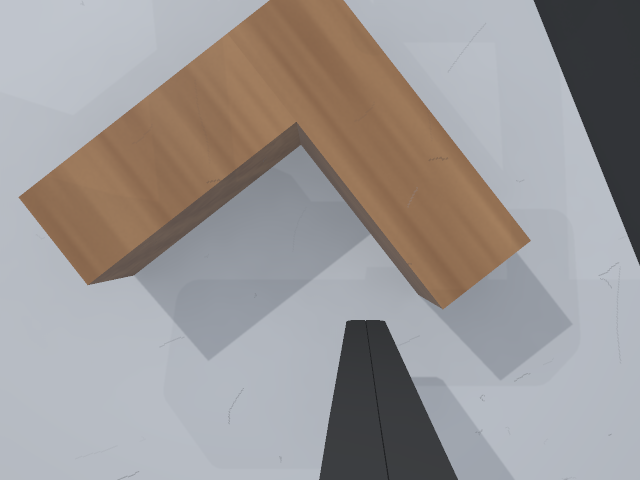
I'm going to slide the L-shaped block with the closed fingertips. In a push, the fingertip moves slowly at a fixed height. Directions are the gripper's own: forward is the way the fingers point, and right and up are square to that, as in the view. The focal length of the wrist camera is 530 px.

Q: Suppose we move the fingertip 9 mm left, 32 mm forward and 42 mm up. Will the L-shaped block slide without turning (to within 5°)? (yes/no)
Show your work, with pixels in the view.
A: The push goes from [364, 327] to [325, 83].
In the view, it goes mostly up.
The center of mass is at [287, 156]. Projected to the push's height, it's at [285, 151].
The push's line passes right of the center of mass.
Pushing up, right of the center of mass, turns it counterclockwise.
Answer: no
